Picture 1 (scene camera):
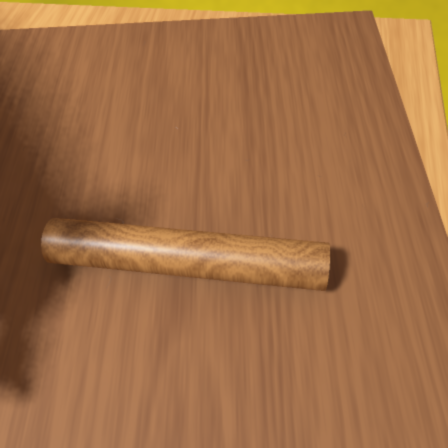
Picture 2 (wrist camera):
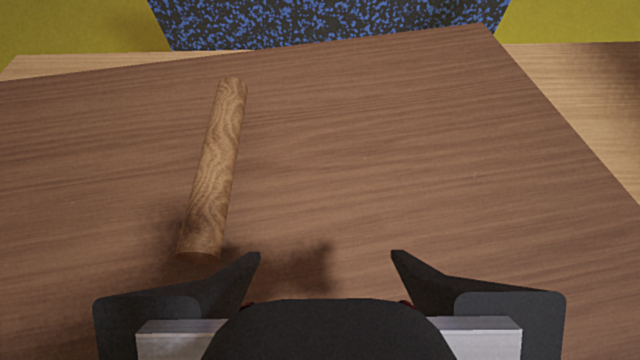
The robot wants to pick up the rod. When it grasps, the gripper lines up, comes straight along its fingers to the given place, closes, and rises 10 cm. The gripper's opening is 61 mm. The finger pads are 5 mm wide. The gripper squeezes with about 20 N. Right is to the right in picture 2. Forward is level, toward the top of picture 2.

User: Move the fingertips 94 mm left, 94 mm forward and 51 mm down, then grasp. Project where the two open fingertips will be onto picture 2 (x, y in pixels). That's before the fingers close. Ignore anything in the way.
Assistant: [170, 160] and [245, 158]

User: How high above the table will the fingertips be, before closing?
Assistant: 16 mm

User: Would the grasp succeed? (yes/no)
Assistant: yes

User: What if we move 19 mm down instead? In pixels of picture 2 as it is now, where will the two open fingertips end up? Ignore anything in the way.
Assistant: [267, 266] and [383, 265]

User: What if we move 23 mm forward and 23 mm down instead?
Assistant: [272, 229] and [378, 227]

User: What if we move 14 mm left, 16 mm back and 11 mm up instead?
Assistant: [216, 286] and [365, 284]

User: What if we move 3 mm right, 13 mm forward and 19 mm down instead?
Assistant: [276, 243] and [387, 241]
